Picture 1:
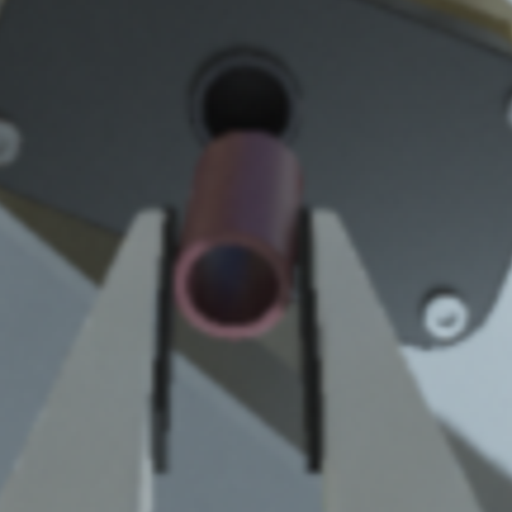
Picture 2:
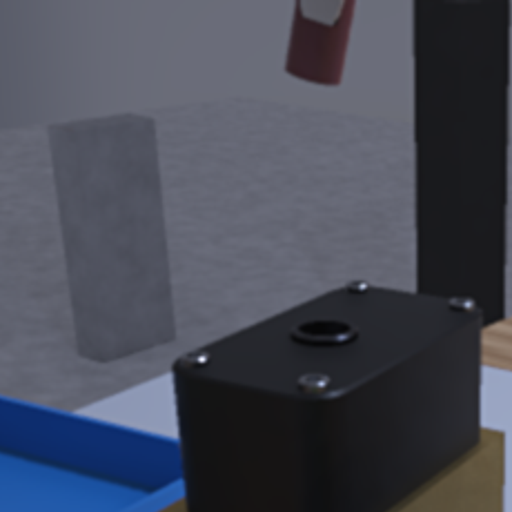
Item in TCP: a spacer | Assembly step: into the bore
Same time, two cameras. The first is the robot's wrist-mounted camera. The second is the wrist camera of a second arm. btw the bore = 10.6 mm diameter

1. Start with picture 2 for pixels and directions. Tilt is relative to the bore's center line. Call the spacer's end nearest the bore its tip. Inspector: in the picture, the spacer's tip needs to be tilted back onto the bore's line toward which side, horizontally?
Right
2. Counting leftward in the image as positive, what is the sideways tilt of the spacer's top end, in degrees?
-13°
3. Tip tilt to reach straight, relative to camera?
7° toward the camera.
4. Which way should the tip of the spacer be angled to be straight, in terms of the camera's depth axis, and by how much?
Toward the camera, 7°
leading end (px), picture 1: (248, 182)
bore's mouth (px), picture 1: (246, 110)
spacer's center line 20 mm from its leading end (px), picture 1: (233, 275)
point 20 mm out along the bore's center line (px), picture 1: (246, 136)
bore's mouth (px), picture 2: (324, 328)
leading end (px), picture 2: (312, 75)
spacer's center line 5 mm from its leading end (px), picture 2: (317, 48)
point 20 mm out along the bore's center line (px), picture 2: (319, 228)
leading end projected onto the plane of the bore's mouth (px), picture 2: (324, 328)
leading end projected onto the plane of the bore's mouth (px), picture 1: (246, 110)
